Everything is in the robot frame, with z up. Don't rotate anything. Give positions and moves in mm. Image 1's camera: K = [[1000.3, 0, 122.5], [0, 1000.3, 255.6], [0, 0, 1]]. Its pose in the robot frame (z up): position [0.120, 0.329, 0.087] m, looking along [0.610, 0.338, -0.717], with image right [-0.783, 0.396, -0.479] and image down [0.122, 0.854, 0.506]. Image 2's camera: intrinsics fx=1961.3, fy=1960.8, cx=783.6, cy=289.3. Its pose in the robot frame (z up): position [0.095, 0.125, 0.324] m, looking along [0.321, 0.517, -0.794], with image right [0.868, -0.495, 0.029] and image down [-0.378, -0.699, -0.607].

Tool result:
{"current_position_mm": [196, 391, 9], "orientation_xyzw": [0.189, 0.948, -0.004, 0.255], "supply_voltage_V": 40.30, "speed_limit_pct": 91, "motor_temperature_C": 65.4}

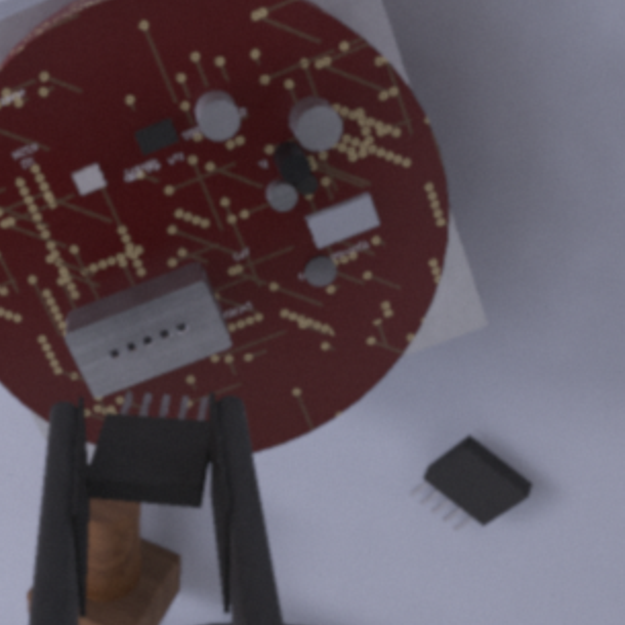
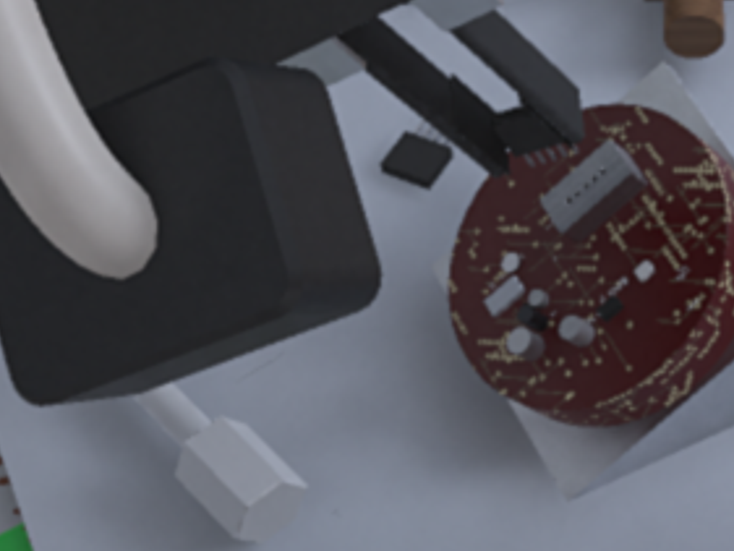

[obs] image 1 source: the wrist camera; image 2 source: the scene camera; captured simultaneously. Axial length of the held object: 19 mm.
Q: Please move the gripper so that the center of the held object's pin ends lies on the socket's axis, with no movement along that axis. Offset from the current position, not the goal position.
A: [0, -5, 0]
